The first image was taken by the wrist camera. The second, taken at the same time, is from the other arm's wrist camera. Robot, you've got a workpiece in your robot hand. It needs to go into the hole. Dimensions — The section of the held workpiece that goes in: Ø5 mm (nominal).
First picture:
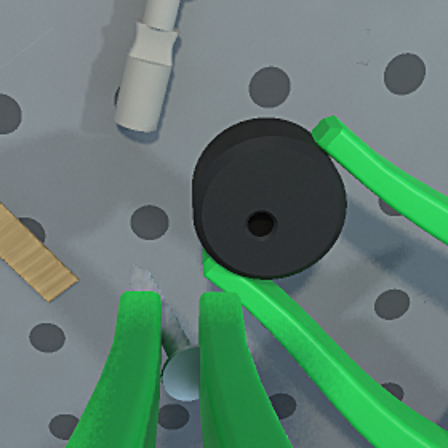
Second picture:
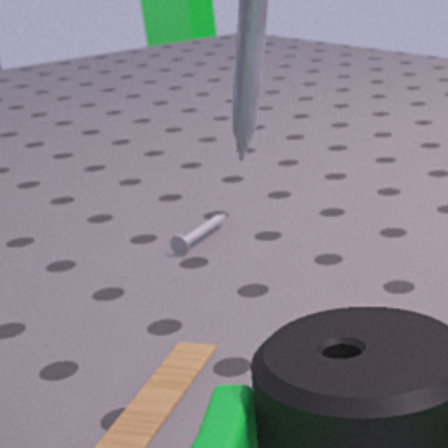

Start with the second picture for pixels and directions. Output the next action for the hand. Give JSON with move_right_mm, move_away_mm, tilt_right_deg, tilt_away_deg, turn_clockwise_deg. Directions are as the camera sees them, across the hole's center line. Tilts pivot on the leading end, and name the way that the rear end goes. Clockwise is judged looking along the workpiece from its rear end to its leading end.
{"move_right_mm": 16.4, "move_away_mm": -27.9, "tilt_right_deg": -9, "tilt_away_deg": 13, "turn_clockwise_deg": 0}
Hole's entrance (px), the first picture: x=260, y=226
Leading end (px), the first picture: x=133, y=265
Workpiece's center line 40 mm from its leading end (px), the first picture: x=181, y=353
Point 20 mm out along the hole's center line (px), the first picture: x=268, y=258
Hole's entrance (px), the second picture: x=341, y=347
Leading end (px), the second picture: x=241, y=160
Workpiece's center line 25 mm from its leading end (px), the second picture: x=251, y=26
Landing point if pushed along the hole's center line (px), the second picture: x=253, y=293
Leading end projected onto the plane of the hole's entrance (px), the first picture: x=139, y=219
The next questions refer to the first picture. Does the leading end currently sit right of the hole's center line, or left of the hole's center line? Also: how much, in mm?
Left, 32 mm
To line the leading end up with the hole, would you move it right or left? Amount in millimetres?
Right, 32 mm
